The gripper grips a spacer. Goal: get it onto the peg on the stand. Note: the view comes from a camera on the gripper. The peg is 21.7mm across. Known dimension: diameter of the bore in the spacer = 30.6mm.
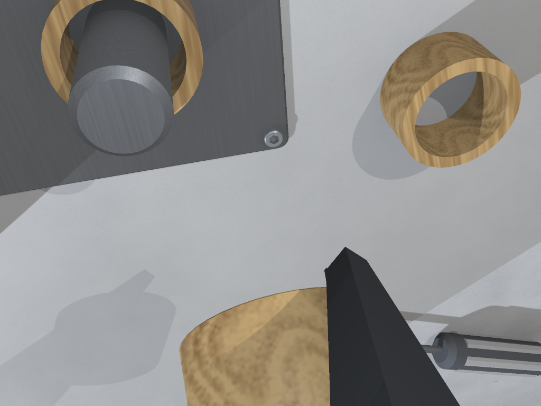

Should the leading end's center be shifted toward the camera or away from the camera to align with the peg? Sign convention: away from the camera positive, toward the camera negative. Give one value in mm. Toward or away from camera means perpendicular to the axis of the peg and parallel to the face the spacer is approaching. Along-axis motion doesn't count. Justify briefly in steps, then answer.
Leading end at (276, 330), peg at (121, 118)
Gap along the axis ≈ 36.3 mm
Pushed straight on, it lands at (248, 214)
Its miss has a component of 109.2 px away from the camera
Scale that way ≈ 3.53 px/mm
Offset = 109.2 / 3.53 = 30.9 mm
So: -30.9

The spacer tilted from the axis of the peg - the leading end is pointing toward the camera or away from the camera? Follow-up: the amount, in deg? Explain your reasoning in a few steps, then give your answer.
If it were straight, the spacer would be seen about 54° from end-on
It's seen about 72° from end-on
Its rear end leans 72 - 54 = 18° away from the camera, so its leading end points toward the camera
So: Toward, 18°

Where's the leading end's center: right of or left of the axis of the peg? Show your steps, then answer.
Leading end at (276, 330), peg at (121, 118)
Gap along the axis ≈ 36.3 mm
Pushed straight on, it lands at (248, 214)
Its miss has a component of 113.2 px right
Scale that way ≈ 4.36 px/mm
Offset = 113.2 / 4.36 = 26.0 mm
So: Right

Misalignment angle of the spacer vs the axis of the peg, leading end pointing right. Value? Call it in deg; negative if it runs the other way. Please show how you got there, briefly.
Leading end at (276, 330)
10 mm back along its center line: (288, 379)
If it were straight, that would be at (286, 373)
The difference has a component of 3.0 px right
At about 5.24 px/mm, that's 3.0 / 5.24 = 0.6 mm
Its rear end leans asin(0.6 / 10) = 3° that way, so its leading end points left
So: -3

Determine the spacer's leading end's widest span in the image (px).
196 px

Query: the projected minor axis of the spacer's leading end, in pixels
63 px

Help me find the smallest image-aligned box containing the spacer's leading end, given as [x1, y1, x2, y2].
[179, 286, 369, 365]
